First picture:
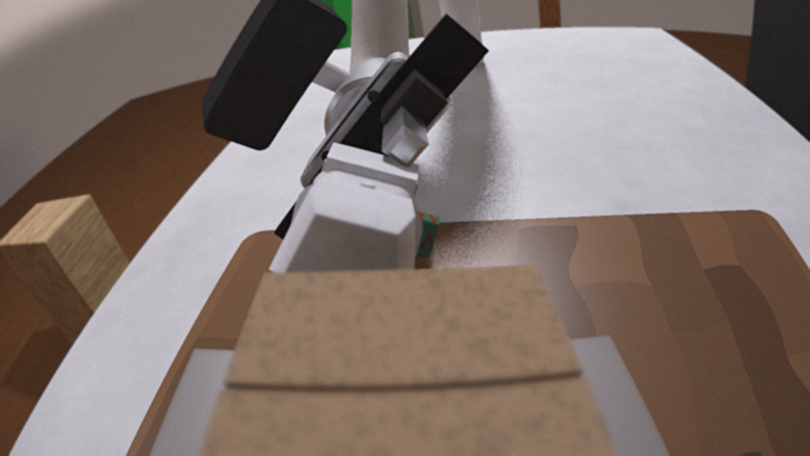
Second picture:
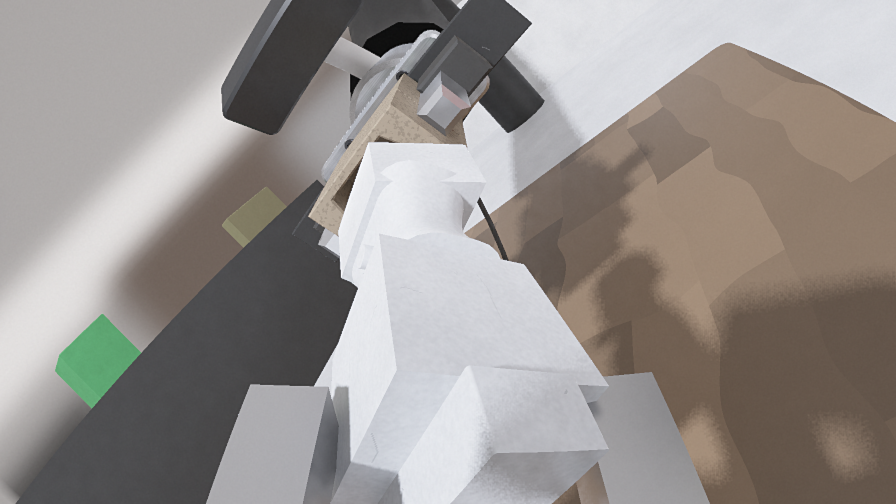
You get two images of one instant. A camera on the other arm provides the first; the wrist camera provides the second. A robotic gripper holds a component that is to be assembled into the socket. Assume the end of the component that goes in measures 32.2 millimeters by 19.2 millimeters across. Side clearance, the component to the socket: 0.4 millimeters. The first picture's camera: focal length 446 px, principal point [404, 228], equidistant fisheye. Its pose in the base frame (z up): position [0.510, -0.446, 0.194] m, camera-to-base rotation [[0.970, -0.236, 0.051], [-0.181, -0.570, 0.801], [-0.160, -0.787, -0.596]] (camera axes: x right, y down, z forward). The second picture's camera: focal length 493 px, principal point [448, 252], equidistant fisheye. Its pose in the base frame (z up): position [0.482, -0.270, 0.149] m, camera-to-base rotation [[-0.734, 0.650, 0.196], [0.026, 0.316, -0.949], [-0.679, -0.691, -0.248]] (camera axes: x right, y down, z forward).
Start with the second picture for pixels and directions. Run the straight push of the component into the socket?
No. Tilt the component's back end 13° left and 5° closer to the camera, pivoting on its tip. Twist it 17° clockwise, as seen from its back end. Move the component 0.9 mm left and 10.1 mm farther from the camera. Then push it straight in.
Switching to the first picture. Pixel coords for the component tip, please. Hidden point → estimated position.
[348, 258]
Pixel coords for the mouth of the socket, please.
[401, 335]
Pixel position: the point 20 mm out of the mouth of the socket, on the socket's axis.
[399, 265]
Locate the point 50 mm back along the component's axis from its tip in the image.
[363, 202]
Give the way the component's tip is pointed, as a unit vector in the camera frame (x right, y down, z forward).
[0.03, 0.27, -0.96]
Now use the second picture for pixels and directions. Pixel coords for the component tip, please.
[391, 182]
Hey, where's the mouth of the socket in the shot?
[385, 191]
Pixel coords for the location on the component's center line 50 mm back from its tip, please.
[432, 347]
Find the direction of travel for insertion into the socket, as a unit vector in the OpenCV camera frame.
[-0.02, -0.49, 0.87]
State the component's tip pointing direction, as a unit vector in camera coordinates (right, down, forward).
[-0.21, -0.59, 0.78]
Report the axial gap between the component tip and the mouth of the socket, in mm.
18.4 mm
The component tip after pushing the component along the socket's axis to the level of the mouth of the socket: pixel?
[397, 157]
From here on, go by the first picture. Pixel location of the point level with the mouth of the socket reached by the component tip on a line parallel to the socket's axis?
[339, 322]
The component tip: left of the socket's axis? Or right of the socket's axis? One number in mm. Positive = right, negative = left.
-9.9
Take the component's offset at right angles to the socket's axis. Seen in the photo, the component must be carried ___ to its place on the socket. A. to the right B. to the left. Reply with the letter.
A
